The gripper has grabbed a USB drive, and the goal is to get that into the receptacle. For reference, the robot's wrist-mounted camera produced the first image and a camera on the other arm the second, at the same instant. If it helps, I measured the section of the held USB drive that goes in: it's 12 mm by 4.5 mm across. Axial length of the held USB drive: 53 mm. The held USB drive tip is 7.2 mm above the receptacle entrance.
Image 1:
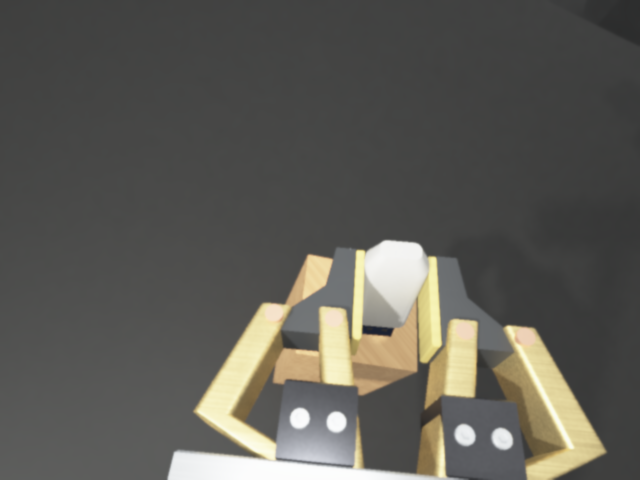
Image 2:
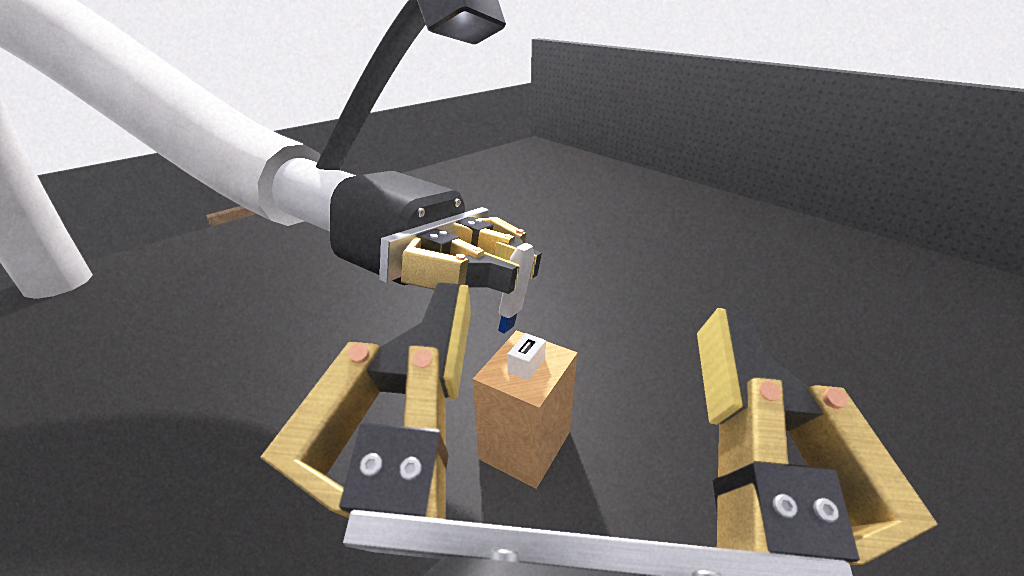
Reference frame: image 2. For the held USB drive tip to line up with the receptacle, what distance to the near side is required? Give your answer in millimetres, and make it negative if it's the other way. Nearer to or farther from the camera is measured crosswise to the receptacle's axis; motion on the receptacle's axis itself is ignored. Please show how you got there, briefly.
Image 2: bottom at (506, 328), receptacle at (527, 346)
Image 1: bottom at (374, 330), receptacle at (371, 300)
Let g be the gap along the axis, d the offset away from image 2's camera, and s the offset to the right in image 2
s ≈ -12.1 mm
In image 2 it looks 10.3 mm out along the axis: 0.75 g + 0.66 d + 0.02 s = 10.3
In image 1 it looks -7.0 mm out along the axis: 0.46 g - 0.83 d + 0.33 s = -7.0
Solving: g = 7.3 mm, d = 7.7 mm
Answer: 7.7

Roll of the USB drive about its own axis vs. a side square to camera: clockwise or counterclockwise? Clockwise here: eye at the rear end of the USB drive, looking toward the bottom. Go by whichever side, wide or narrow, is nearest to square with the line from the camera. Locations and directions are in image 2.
Clockwise

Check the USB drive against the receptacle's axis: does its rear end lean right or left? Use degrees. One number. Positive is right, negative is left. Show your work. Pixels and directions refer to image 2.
Bottom at (506, 328)
50 mm back along its center line: (523, 251)
If it were straight, that would be at (504, 254)
The difference has a component of 19.0 px right
At about 1.88 px/mm, that's 19.0 / 1.88 = 10.1 mm
Its rear end leans asin(10.1 / 50) = 12° that way, so its bottom points left
Answer: 12

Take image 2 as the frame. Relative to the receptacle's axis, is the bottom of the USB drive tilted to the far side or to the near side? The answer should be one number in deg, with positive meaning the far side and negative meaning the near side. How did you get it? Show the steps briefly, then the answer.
If it were straight, the USB drive would be seen about 51° from end-on
It's seen about 58° from end-on
Its rear end leans 58 - 51 = 7° to the far side, so its bottom points to the near side
Answer: -7

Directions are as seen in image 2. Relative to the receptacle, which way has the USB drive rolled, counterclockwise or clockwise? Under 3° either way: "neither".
neither

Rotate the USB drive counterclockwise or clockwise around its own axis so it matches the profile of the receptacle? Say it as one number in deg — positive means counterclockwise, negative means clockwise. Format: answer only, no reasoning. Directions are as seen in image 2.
0
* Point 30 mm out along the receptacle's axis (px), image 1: (400, 271)
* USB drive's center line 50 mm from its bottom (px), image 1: (399, 255)
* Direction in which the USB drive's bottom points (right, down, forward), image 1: [-0.03, 0.57, 0.82]
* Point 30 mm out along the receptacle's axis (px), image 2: (527, 304)
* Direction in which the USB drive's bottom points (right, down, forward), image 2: [-0.20, 0.87, 0.45]
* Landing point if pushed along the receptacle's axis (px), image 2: (506, 338)
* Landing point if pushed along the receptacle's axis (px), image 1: (368, 334)
